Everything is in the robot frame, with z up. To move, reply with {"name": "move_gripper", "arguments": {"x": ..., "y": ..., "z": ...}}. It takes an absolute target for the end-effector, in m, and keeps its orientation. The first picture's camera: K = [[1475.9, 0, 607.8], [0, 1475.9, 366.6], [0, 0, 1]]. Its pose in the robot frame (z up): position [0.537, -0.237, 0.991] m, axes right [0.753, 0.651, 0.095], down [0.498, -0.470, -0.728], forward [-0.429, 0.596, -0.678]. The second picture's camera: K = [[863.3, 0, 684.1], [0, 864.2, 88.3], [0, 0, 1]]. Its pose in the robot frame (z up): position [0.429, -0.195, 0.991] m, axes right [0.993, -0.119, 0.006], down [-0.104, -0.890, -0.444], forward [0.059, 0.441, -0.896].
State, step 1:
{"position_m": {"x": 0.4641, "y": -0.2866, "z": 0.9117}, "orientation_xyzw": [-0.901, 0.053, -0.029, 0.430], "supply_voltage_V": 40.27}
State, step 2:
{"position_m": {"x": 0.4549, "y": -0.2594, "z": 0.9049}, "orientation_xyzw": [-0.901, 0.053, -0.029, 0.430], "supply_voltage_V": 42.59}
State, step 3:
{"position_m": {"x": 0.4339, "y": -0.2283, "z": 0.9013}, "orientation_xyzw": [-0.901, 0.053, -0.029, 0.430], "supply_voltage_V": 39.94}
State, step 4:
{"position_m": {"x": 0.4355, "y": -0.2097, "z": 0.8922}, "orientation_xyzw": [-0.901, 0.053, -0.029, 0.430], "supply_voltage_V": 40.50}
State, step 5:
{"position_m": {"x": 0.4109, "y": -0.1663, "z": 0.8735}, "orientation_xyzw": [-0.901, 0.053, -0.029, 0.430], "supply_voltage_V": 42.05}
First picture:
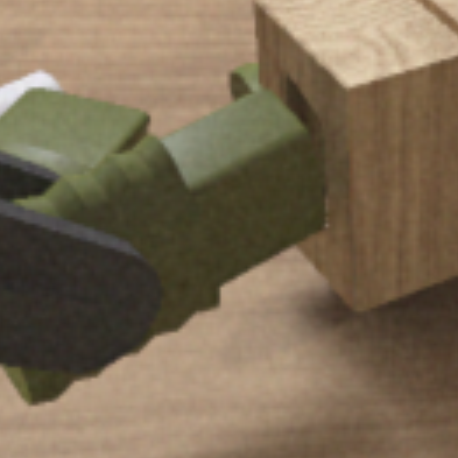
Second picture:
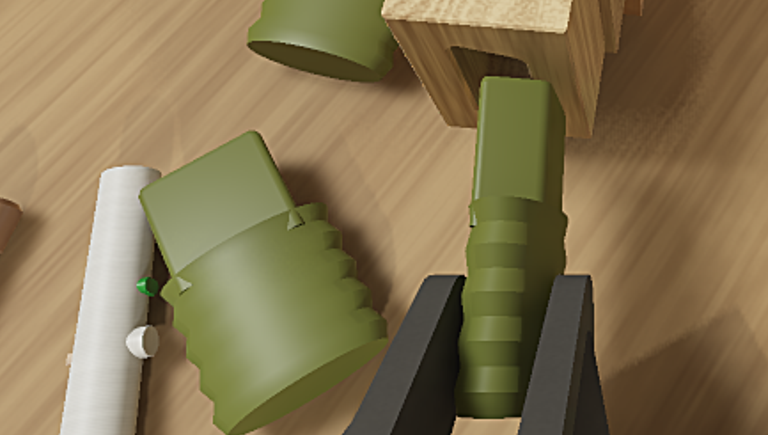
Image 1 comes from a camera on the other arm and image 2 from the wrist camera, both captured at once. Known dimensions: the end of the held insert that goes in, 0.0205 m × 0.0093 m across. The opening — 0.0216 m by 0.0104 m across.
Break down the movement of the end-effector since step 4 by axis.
{"x": -0.0246, "y": 0.0434, "z": -0.0187}

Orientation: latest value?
[-0.901, 0.053, -0.029, 0.430]

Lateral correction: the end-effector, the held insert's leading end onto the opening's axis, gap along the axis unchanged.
{"name": "move_gripper", "arguments": {"x": 0.4054, "y": -0.1651, "z": 0.8695}}
